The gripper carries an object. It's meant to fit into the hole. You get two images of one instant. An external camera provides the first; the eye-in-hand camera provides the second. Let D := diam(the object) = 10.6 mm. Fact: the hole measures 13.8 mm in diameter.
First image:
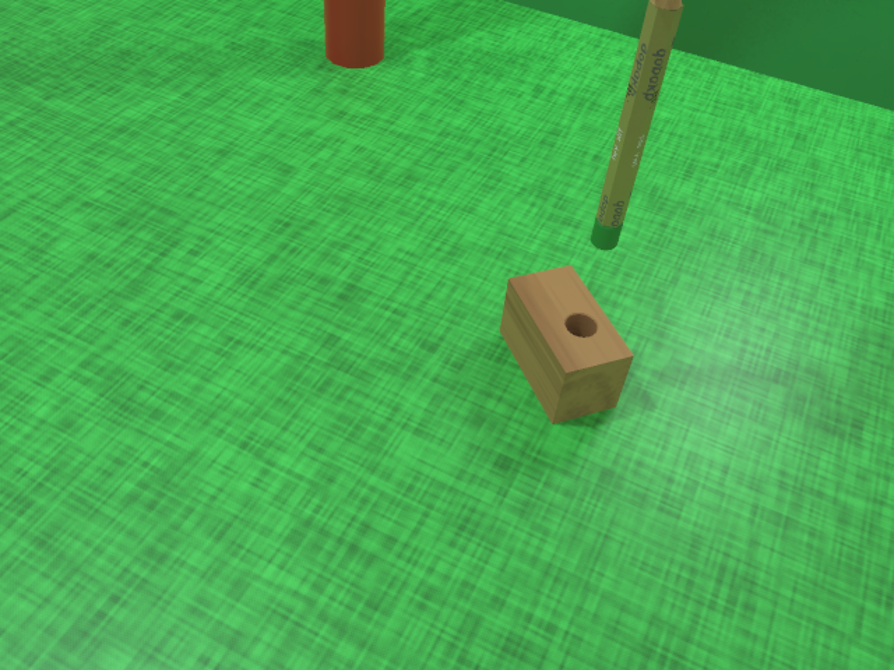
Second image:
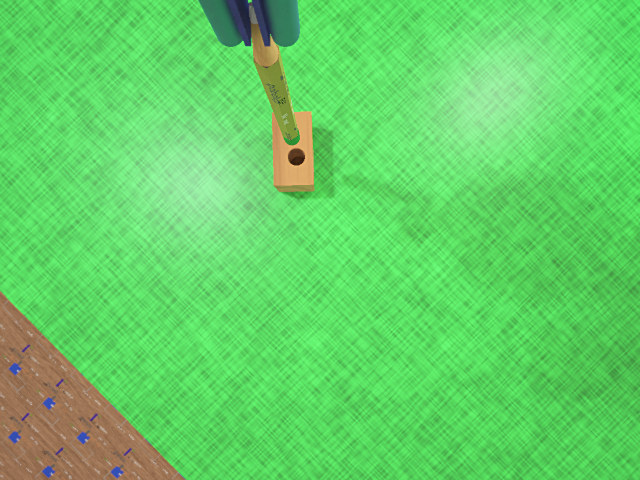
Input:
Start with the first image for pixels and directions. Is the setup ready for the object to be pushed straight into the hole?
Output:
Yes. It's lined up and straight, so guide it straight in.

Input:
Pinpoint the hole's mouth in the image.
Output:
[581, 324]

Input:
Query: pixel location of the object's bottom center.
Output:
[603, 243]

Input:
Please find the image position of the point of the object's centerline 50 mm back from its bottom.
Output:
[632, 132]

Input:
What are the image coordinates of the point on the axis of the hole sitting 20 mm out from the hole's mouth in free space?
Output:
[590, 291]

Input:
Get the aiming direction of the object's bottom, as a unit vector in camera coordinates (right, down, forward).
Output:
[-0.06, 0.69, 0.73]

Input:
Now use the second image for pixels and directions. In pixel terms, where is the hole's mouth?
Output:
[296, 156]

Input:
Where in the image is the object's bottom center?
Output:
[292, 137]

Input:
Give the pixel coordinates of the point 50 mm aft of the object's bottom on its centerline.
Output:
[282, 106]

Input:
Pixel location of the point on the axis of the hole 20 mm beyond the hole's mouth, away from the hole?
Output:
[294, 149]

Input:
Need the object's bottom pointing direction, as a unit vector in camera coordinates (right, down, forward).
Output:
[0.01, 0.00, 1.00]

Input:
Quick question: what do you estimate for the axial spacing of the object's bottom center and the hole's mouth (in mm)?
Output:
45 mm

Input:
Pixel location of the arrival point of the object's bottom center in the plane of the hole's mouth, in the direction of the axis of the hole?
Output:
[297, 155]

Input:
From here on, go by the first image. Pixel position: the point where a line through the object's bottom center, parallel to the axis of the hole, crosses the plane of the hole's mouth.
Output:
[582, 323]
